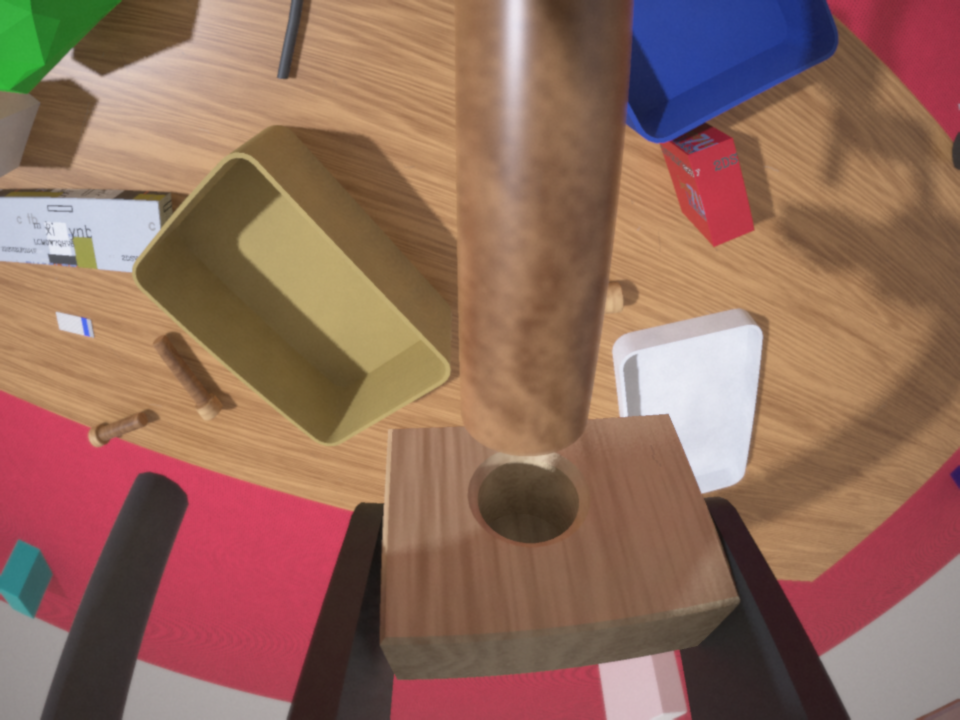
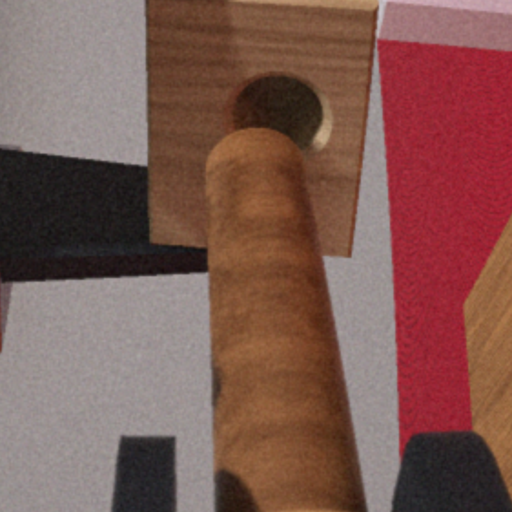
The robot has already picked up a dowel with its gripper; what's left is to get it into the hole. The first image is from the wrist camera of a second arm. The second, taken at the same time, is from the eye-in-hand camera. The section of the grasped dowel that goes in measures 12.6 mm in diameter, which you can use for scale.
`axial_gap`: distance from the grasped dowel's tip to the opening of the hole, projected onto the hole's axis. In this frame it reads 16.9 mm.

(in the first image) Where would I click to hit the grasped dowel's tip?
(523, 419)
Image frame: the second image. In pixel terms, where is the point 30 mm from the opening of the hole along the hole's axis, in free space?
(268, 243)
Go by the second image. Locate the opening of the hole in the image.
(277, 121)
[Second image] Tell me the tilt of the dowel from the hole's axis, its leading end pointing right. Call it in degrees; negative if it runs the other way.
-7
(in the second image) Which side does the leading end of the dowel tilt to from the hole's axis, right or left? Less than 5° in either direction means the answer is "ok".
Left
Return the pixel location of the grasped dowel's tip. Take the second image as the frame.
(254, 167)
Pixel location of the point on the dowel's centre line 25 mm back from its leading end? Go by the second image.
(268, 290)
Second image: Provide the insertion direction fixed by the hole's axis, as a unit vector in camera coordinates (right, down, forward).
[0.13, -0.52, 0.85]
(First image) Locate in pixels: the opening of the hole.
(529, 493)
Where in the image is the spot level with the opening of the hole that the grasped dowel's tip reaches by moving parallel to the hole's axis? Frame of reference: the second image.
(261, 106)
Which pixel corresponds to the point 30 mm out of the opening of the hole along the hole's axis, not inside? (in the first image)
(555, 296)
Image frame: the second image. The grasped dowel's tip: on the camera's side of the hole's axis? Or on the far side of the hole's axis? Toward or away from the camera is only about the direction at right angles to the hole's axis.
Camera's side
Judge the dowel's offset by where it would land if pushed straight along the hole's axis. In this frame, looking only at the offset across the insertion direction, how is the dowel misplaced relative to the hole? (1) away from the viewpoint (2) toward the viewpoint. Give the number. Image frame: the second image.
2
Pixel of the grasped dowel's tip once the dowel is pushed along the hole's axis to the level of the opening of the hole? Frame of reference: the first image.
(514, 510)
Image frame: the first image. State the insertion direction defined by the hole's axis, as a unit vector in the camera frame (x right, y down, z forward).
[-0.01, 0.76, 0.65]
